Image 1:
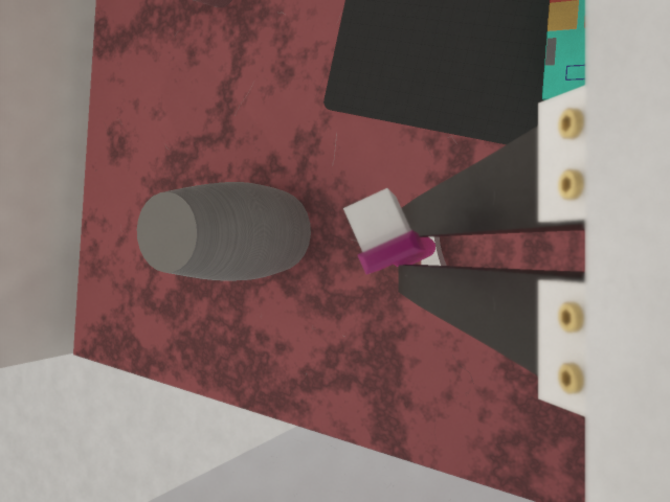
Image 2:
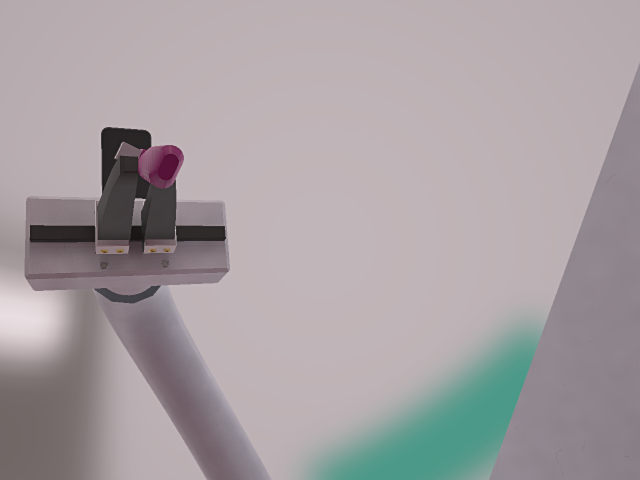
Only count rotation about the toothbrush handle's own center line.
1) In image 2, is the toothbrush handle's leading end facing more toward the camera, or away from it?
toward
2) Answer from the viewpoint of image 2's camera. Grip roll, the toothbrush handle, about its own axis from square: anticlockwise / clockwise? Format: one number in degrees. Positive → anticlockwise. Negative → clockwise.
-24
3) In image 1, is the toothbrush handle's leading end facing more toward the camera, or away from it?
away
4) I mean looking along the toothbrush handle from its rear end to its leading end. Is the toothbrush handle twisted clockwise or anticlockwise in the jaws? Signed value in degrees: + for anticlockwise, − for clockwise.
24
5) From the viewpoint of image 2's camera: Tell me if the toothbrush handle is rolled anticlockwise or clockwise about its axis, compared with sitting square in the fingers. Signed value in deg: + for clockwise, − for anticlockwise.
24
